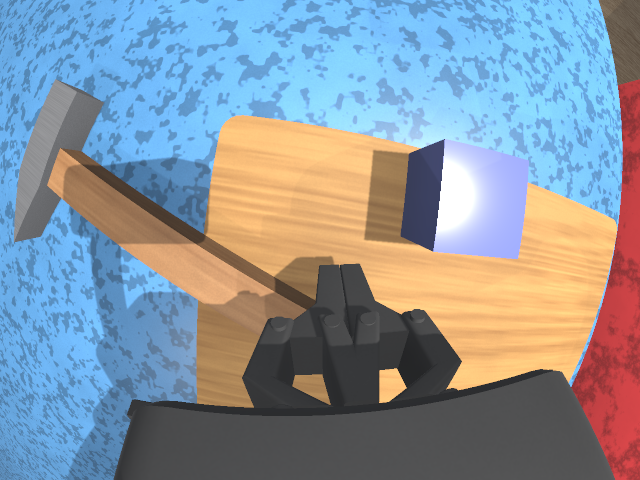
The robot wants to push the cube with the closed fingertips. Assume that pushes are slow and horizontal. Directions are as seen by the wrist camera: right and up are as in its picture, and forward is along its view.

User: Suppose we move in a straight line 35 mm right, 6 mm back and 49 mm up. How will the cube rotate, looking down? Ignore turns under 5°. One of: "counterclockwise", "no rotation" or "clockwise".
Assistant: clockwise

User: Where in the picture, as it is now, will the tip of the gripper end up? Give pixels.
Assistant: [427, 159]

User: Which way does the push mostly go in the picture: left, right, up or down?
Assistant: up
